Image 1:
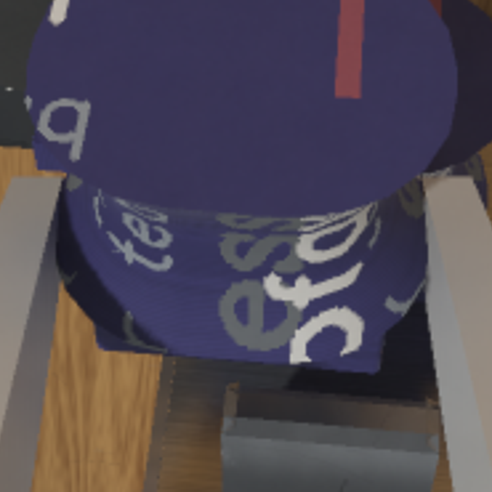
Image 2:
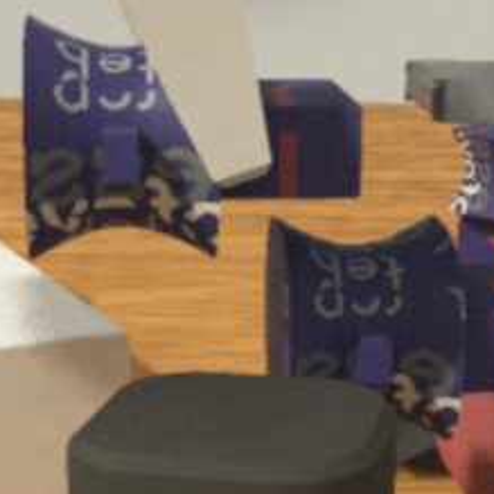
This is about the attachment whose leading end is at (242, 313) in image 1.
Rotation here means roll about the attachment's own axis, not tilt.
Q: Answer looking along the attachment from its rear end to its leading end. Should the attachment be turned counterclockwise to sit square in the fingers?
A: Yes

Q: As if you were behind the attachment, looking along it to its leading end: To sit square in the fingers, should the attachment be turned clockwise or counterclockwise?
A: Counterclockwise

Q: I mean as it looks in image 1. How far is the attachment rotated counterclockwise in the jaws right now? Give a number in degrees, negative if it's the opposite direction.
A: -5.4
